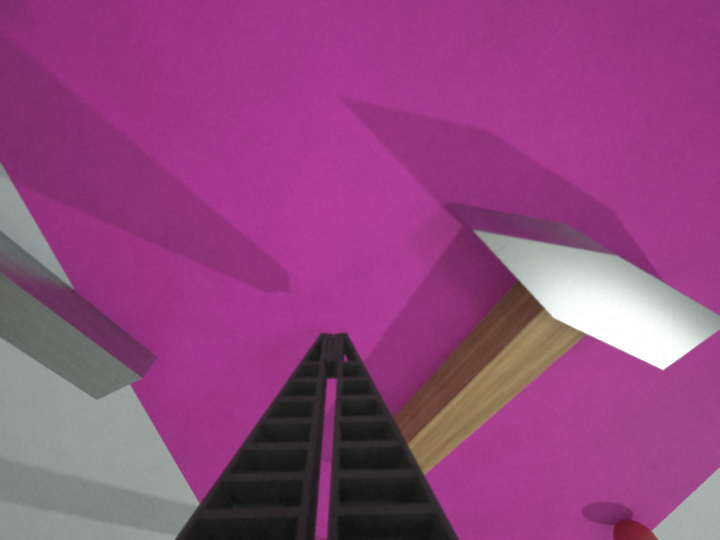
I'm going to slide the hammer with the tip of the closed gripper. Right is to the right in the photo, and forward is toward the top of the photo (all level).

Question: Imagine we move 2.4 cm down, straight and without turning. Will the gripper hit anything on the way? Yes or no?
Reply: Yes

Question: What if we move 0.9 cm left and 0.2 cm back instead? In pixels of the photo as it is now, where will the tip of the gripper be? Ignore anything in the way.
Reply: (313, 346)

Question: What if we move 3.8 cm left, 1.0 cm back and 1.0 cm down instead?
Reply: (260, 343)

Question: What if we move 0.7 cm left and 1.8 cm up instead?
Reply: (315, 373)
